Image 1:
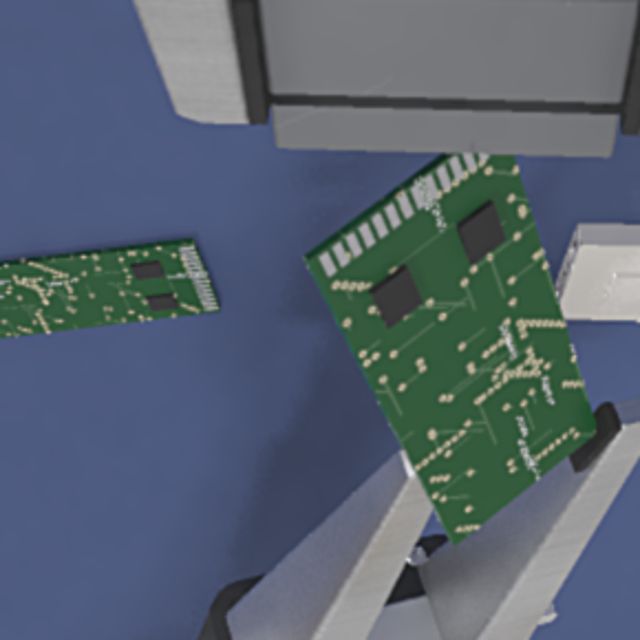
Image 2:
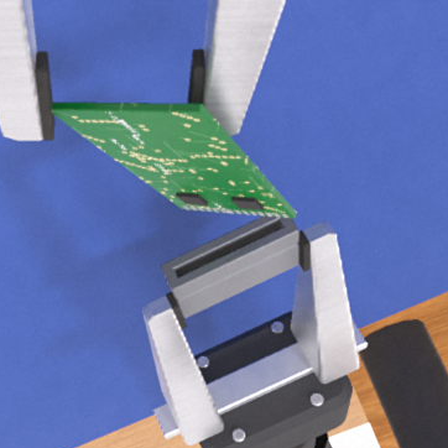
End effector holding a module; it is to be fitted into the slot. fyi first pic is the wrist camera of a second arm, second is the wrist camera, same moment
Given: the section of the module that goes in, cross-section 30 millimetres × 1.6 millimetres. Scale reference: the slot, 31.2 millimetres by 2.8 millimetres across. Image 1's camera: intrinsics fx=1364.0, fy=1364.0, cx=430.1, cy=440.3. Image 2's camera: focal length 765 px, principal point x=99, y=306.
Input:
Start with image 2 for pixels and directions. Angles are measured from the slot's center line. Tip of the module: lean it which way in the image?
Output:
Left
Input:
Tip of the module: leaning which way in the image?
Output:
Right
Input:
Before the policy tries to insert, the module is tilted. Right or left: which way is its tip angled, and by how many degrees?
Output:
Right, 14 degrees
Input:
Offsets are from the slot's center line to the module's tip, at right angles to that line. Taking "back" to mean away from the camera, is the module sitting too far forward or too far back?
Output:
too far back
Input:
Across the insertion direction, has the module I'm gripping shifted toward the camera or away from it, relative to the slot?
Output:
It has shifted away from the camera.
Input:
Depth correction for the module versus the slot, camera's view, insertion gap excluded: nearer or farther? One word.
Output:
nearer
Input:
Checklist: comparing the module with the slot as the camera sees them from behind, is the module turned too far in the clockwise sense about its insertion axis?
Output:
Yes
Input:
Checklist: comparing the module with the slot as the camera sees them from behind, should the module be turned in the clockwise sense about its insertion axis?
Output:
No
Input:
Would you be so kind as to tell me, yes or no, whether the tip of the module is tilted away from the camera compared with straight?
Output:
Yes
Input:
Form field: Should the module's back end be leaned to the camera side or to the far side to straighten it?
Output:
The back end should be leaned 9° to the far side.
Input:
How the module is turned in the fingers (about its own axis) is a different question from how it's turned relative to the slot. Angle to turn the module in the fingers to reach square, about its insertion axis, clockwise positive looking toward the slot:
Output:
-12°
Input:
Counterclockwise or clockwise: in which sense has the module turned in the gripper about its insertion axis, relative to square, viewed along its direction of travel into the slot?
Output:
Clockwise
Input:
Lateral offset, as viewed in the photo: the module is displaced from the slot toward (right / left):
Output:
Right
